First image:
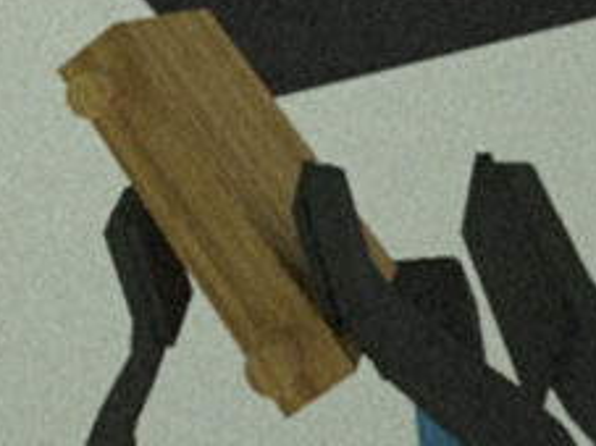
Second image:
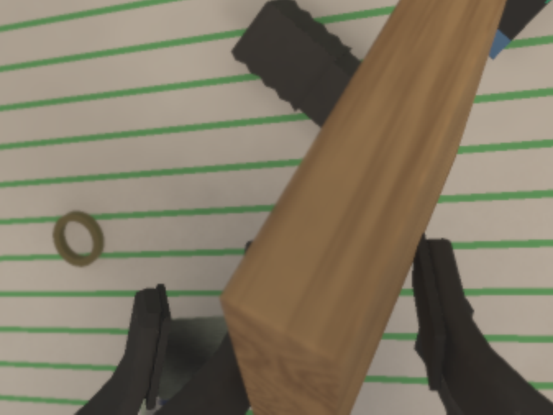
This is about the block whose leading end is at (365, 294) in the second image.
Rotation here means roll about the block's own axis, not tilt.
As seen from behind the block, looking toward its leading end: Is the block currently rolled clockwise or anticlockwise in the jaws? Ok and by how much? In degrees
clockwise, 27°
